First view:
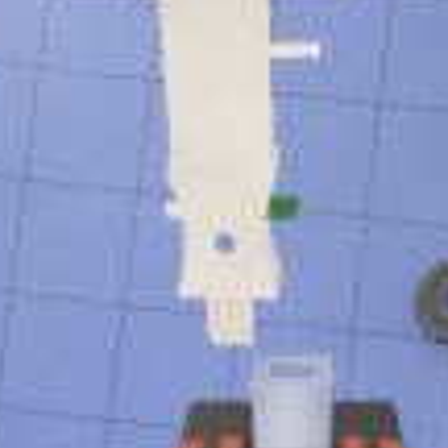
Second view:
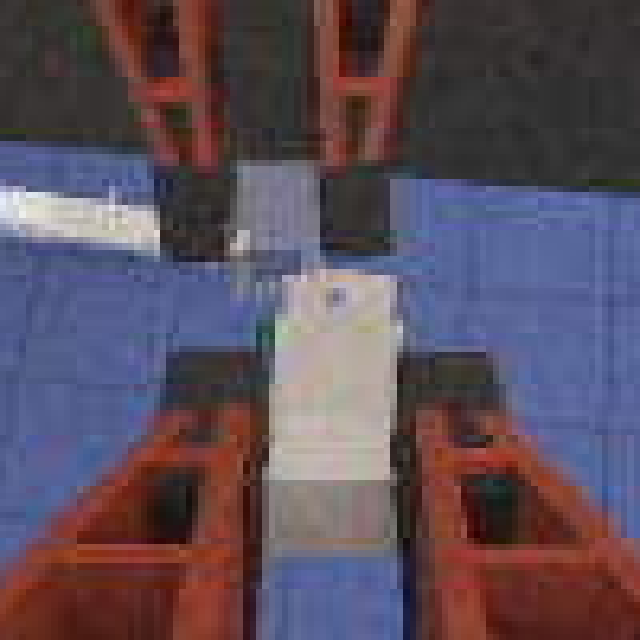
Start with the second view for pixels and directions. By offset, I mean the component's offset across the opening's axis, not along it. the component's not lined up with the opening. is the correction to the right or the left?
to the left

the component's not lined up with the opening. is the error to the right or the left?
to the right

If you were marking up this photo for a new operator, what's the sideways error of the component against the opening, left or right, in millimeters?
Right, 8.7 mm

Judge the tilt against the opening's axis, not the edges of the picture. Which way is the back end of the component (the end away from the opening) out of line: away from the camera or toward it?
Toward it
